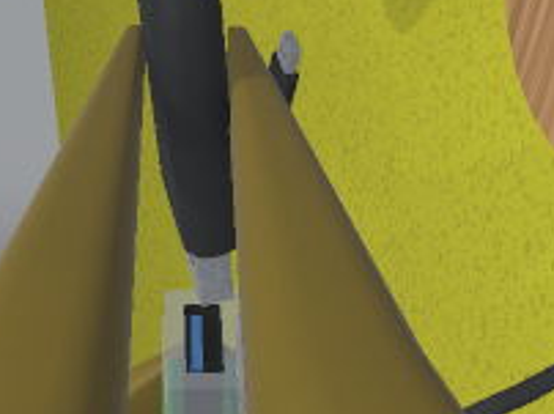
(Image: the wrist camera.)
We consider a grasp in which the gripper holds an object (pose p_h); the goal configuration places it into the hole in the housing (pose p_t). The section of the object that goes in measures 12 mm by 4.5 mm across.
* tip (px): [207, 270]
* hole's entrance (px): [203, 337]
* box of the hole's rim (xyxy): [184, 303, 224, 372]
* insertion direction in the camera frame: [-0.03, 0.80, 0.59]
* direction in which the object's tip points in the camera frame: [0.07, 0.76, 0.65]
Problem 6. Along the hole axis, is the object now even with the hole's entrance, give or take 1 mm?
no
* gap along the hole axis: 10.9 mm
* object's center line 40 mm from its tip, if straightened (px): [216, 16]
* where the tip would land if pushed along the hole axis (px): [205, 327]
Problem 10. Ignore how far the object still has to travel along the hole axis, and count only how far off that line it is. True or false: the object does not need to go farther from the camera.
True
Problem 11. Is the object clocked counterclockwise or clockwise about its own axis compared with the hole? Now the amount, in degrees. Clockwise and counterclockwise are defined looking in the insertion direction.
counterclockwise, 11°
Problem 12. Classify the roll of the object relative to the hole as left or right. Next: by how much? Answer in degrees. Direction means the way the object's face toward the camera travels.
right, 11°
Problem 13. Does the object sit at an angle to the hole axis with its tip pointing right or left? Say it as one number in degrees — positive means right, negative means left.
6
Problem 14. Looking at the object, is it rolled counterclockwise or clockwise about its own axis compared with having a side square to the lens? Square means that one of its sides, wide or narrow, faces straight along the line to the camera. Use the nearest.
counterclockwise
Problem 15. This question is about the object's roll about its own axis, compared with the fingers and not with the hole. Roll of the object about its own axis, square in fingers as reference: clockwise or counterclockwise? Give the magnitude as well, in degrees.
counterclockwise, 13°
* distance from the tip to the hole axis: 1.8 mm
